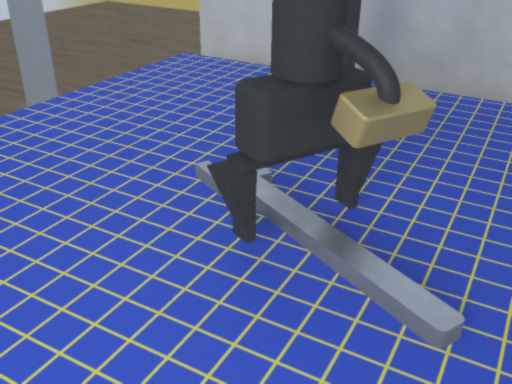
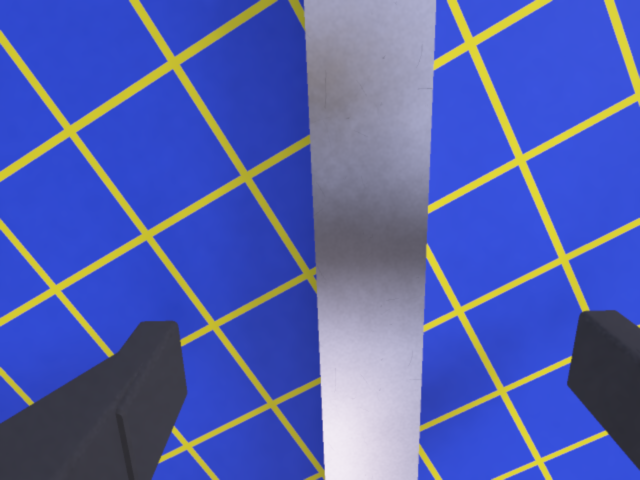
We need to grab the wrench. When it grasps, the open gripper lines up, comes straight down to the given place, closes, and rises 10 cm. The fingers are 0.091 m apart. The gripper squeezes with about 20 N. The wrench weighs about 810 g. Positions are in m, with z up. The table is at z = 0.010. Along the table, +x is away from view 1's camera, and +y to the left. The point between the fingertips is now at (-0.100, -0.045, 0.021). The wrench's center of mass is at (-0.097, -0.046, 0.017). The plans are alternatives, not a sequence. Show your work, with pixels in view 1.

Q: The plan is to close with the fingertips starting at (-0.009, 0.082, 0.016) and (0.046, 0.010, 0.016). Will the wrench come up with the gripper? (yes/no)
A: Open fingertips: (156, 172) and (235, 150)
Their height above the table: 0.006 m
Way in: clear.
Between the pads: nothing. They close 0.010 m to the side of it.
Answer: no

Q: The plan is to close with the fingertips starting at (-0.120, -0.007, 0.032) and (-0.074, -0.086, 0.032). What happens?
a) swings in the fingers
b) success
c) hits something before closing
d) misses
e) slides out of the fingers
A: Open fingertips: (250, 220) and (344, 192)
Their height above the table: 0.022 m
Way in: clear.
Between the pads: nothing. They close 0.008 m short of it.
Answer: d

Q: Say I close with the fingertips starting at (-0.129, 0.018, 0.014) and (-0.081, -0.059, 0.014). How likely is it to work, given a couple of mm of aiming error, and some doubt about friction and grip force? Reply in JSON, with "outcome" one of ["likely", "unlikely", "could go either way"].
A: Open fingertips: (216, 246) and (312, 214)
Their height above the table: 0.004 m
Way in: clear.
The fingers overlap it by 0.010 m from their tips.
Width at the pads: 0.023 m
Once gripped, the pads press on it head-on.
Weight: about 810 g
Center of mass: (297, 221), 0.006 m horizontally from the middle of where it's gripped
The pads can hold that.
Answer: {"outcome": "likely"}

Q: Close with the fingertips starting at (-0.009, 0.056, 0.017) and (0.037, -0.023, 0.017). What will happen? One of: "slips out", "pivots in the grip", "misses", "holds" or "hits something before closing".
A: Open fingertips: (184, 172) and (266, 153)
Their height above the table: 0.007 m
Way in: clear.
The fingers overlap it by 0.007 m from their tips.
Width at the pads: 0.051 m
Once gripped, the pads press on it head-on.
Weight: about 810 g
Center of mass: (297, 221), 0.124 m horizontally from the middle of where it's gripped
That's more twist than the pads can resist.
Answer: pivots in the grip

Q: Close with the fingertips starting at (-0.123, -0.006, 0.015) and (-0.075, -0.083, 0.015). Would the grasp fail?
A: Open fingertips: (247, 241) and (339, 210)
Their height above the table: 0.005 m
Way in: clear.
The fingers overlap it by 0.009 m from their tips.
Width at the pads: 0.023 m
Once gripped, the pads press on it head-on.
Weight: about 810 g
Center of mass: (297, 221), 0.002 m horizontally from the middle of where it's gripped
The pads can hold that.
Answer: No.

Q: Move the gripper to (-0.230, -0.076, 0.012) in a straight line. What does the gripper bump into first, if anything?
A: Path of the gripper's tip: (297, 218) to (363, 345)
Height above the table: 0.011 m to 0.002 m
After 0.094 m, a finger hits the wrench at (401, 273).
Answer: The wrench

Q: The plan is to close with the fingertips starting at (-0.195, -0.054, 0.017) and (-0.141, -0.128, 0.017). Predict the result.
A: Open fingertips: (321, 300) and (413, 253)
Their height above the table: 0.007 m
Way in: clear.
The fingers overlap it by 0.007 m from their tips.
Width at the pads: 0.024 m
Once gripped, the pads press on it head-on.
Weight: about 810 g
Center of mass: (297, 221), 0.084 m horizontally from the middle of where it's gripped
That's more twist than the pads can resist.
Answer: It swings in the fingers, since they grip too far from its center of mass.

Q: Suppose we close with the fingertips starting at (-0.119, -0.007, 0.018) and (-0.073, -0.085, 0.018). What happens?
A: Open fingertips: (248, 234) and (342, 206)
Their height above the table: 0.008 m
Way in: clear.
The fingers overlap it by 0.006 m from their tips.
Width at the pads: 0.023 m
Once gripped, the pads press on it head-on.
Weight: about 810 g
Center of mass: (297, 221), 0.001 m horizontally from the middle of where it's gripped
The pads can hold that.
Answer: It's held firmly, and lifts cleanly.
